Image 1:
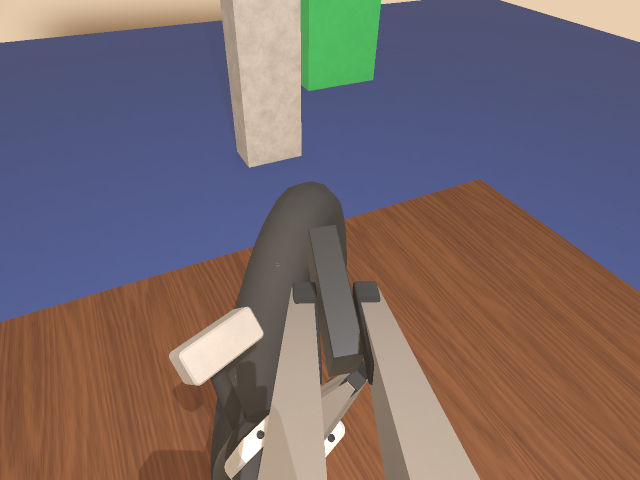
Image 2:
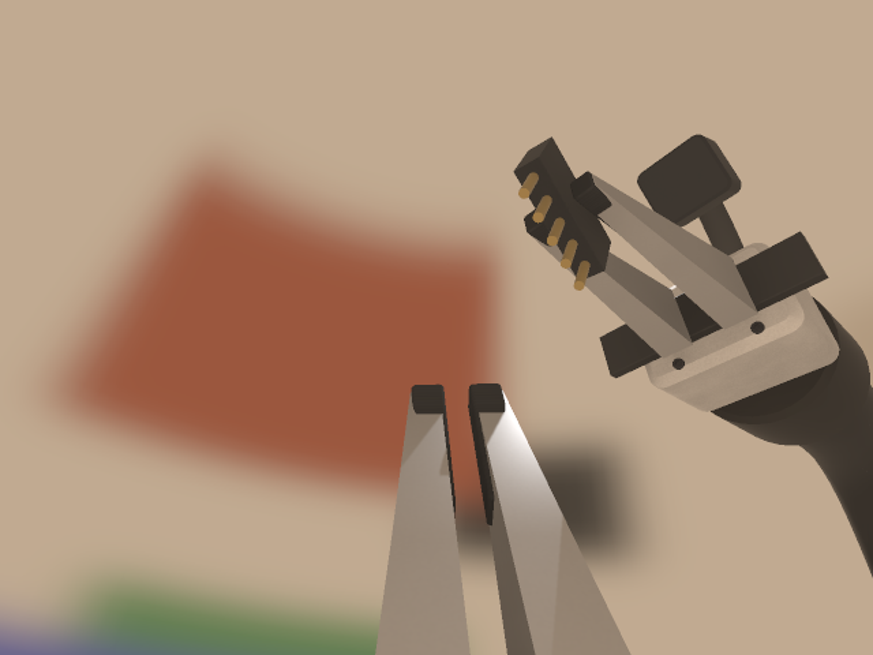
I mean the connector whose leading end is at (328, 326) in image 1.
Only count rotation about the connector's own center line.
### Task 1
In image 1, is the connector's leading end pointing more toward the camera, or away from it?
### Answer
Away
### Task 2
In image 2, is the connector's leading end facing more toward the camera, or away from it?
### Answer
Toward
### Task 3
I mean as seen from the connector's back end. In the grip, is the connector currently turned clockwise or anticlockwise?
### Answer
Anticlockwise
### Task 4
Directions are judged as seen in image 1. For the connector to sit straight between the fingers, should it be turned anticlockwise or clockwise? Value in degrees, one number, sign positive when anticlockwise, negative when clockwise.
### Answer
-8
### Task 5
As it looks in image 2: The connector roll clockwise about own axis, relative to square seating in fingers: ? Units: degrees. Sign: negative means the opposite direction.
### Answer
8
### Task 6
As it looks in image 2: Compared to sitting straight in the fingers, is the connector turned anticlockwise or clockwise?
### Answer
Clockwise
